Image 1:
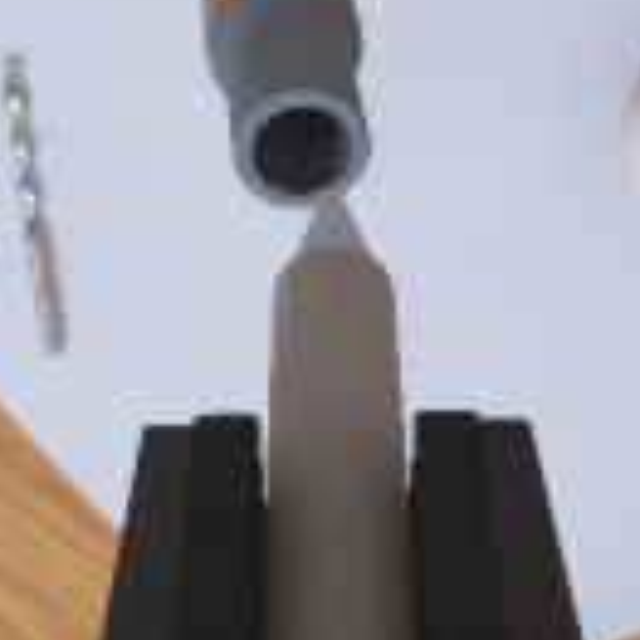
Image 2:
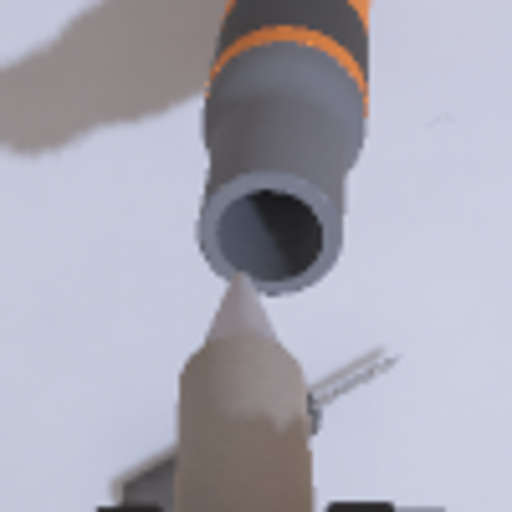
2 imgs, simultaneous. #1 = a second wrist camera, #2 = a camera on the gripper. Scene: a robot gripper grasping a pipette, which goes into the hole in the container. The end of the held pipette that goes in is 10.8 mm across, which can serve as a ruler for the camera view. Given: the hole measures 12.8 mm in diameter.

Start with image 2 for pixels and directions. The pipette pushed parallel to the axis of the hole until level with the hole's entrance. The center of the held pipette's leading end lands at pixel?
(247, 234)
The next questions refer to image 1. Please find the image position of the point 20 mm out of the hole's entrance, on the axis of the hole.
(317, 241)
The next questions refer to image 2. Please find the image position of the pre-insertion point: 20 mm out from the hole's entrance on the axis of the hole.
(257, 333)
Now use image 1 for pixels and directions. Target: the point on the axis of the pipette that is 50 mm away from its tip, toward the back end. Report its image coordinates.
(337, 489)
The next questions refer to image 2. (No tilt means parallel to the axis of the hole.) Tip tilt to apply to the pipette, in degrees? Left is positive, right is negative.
-5°
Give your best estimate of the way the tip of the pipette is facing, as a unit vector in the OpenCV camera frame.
[-0.02, -0.59, 0.81]
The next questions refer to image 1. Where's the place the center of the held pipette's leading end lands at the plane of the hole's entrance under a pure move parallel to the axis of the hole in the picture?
(323, 151)
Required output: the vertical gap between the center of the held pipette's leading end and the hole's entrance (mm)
10 mm
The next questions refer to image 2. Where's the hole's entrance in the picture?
(269, 236)
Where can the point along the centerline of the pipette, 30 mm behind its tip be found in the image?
(243, 446)
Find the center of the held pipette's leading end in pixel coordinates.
(240, 279)
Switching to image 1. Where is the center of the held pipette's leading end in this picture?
(331, 193)
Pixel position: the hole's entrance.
(302, 151)
